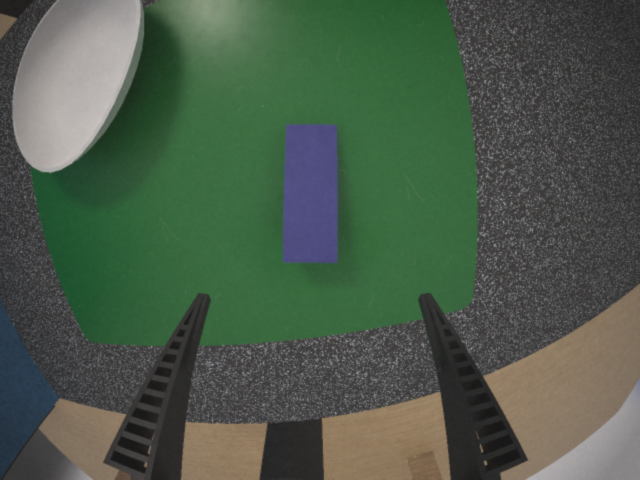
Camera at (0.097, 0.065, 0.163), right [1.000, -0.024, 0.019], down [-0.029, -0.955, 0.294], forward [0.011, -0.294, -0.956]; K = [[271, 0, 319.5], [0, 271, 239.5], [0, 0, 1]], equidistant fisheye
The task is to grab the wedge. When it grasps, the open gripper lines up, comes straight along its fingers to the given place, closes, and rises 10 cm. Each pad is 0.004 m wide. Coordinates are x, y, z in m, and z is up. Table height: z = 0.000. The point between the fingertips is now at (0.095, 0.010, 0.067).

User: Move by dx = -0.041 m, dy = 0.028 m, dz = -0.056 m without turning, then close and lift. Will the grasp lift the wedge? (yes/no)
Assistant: no

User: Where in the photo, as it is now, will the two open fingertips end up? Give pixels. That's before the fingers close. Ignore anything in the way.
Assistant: (176, 211) and (318, 208)

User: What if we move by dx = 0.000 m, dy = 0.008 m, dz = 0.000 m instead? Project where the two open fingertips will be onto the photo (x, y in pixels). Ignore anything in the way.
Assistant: (206, 278) and (421, 278)

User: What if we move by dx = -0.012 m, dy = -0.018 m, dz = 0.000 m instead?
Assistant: (195, 330) and (389, 333)

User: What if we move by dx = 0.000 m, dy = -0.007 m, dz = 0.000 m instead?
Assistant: (213, 310) and (416, 310)

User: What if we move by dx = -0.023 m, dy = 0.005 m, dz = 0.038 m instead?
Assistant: (114, 333) and (389, 350)

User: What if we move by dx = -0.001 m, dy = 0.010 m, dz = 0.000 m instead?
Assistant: (204, 275) and (419, 275)

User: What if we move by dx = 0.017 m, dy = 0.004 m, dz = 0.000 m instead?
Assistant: (246, 289) and (454, 285)

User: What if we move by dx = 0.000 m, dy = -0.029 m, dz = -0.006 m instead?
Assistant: (226, 341) and (406, 340)

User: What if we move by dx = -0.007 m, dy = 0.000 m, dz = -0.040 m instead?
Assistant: (222, 262) and (381, 262)
